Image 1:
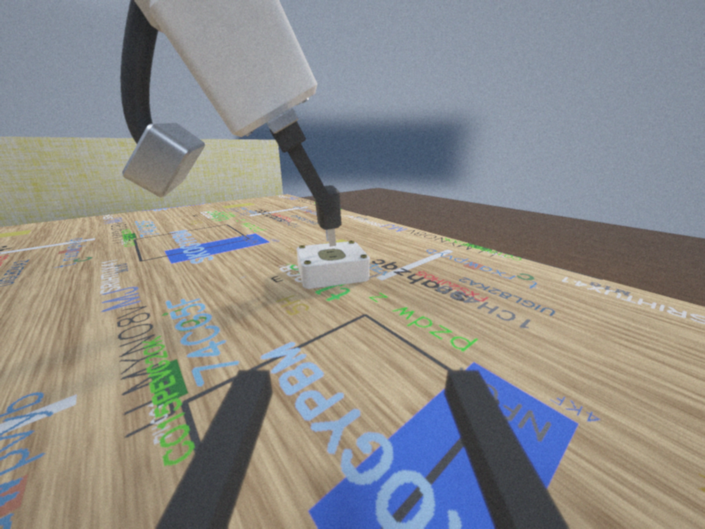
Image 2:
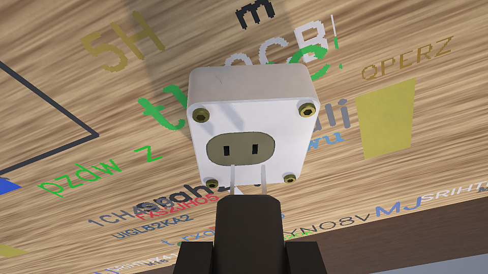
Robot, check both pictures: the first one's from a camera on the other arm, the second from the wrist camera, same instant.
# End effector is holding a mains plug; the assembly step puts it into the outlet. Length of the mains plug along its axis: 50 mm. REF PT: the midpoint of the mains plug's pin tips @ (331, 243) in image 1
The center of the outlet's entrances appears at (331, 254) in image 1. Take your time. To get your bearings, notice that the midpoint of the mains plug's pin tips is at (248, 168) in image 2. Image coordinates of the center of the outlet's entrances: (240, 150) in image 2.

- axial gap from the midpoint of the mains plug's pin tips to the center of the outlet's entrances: 9.7 mm
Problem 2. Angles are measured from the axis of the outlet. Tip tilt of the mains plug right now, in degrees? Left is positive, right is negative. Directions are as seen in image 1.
-3°
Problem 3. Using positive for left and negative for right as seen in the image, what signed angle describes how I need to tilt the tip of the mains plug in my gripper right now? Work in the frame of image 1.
3°
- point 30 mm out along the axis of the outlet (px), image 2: (246, 213)
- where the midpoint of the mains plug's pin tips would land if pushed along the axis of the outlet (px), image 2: (246, 150)
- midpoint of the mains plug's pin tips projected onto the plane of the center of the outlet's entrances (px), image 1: (331, 253)
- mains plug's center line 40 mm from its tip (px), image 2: (249, 266)
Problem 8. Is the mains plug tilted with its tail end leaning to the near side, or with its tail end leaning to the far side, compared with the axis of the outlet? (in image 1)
near side
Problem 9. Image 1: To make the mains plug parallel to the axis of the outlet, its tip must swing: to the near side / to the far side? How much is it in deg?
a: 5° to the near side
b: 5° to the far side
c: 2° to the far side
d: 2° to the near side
a
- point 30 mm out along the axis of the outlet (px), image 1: (330, 222)
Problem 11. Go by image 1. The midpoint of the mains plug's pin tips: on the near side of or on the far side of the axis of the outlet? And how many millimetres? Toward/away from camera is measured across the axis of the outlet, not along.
far side, 2.4 mm
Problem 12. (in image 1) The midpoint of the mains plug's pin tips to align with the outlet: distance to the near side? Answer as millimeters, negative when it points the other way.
2.4
